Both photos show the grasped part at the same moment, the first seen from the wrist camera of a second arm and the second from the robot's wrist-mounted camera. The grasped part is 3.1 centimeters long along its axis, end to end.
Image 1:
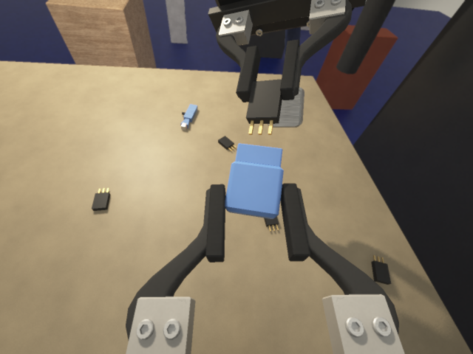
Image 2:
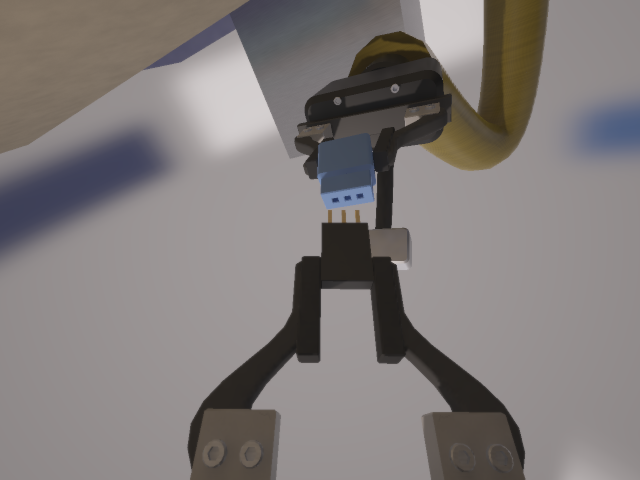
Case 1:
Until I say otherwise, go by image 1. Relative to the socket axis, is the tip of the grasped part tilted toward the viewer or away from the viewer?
Toward

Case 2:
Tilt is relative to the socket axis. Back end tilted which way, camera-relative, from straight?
Away from the camera.

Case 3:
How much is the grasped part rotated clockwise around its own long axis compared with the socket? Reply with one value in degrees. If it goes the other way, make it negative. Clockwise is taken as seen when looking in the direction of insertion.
+16

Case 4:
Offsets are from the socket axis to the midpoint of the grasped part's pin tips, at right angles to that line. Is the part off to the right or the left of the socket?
It's off to the left.

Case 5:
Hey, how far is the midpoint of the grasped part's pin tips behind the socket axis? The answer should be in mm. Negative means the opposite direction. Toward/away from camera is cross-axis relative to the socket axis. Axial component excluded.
+4.5

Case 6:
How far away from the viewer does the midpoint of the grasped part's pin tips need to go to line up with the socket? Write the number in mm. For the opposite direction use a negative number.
-4.5
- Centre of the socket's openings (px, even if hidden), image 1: (259, 149)
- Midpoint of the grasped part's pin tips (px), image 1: (259, 134)
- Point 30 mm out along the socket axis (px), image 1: (267, 94)
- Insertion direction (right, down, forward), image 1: [-0.16, 0.96, -0.22]
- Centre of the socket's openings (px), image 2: (347, 198)
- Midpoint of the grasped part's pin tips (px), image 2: (343, 211)
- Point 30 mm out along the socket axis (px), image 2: (350, 263)
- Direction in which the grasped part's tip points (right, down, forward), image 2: [0.01, -0.81, 0.58]
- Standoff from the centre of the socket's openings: 10.0 mm
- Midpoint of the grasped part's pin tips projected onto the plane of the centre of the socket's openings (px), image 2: (342, 191)
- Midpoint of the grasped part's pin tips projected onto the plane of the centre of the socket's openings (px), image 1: (257, 152)

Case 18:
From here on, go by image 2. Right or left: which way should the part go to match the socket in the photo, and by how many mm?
Right, 1.9 mm

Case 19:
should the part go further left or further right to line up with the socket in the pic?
further right
